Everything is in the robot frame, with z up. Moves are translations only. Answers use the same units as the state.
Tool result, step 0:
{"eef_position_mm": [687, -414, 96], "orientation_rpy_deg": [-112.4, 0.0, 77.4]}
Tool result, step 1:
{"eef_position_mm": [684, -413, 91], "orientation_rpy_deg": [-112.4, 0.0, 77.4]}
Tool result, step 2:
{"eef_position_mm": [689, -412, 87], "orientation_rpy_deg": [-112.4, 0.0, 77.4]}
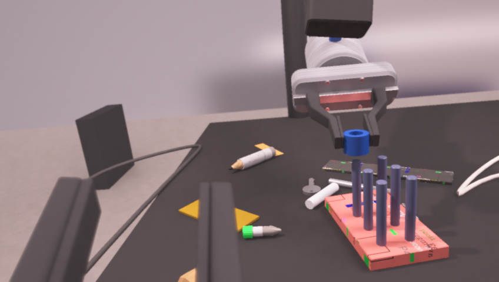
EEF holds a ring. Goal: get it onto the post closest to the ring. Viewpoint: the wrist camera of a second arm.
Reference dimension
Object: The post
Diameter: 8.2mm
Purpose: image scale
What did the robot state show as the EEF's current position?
[689, -412, 87]
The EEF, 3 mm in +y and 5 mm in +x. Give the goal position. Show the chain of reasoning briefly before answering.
Now at [689, -412, 87]
Move by [5, 3, 0]
x: 689 + 5 = 694
y: -412 + 3 = -409
z: 87 + 0 = 87
So: [694, -409, 87]
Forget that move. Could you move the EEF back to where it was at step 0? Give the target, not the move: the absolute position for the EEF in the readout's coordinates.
[687, -414, 96]
